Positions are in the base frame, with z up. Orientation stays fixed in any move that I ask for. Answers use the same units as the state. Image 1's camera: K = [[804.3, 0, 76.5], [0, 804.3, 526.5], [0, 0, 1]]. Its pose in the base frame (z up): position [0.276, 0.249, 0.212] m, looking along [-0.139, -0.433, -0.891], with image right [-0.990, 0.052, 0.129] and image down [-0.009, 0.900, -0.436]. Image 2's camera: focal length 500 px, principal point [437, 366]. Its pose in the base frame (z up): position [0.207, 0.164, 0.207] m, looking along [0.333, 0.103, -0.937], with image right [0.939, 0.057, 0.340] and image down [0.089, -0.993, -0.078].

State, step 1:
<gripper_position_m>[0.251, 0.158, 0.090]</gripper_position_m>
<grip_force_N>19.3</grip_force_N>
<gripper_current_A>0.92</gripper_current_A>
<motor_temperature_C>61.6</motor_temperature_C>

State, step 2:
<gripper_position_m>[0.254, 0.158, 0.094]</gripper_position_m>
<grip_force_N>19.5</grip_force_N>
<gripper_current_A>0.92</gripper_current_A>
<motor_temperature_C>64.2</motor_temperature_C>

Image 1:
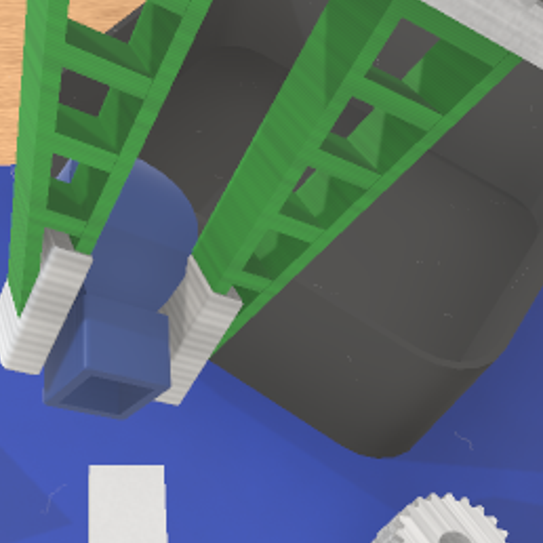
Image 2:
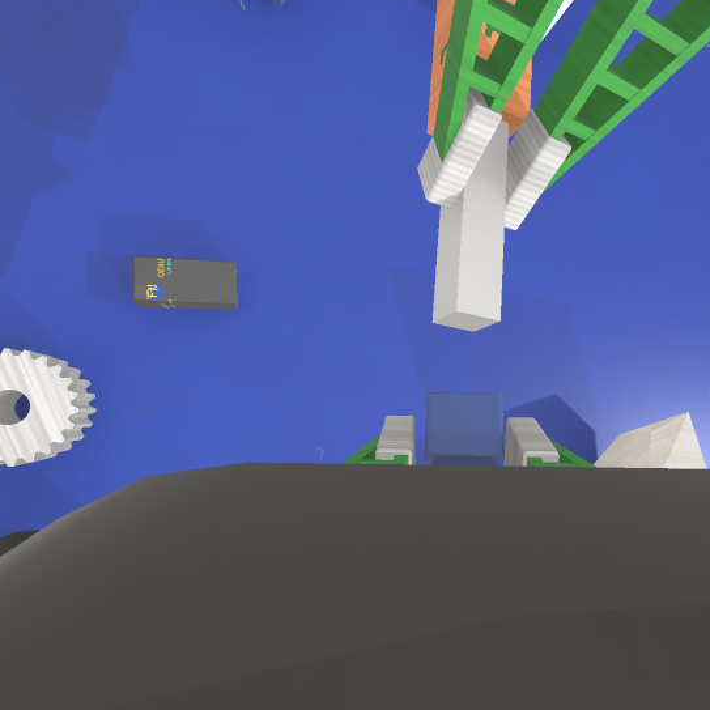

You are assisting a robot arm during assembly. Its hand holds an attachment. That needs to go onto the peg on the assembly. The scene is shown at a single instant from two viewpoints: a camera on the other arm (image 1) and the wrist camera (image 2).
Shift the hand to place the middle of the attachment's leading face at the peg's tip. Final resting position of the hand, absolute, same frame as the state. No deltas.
[0.253, 0.176, 0.097]

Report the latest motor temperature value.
64.2 C
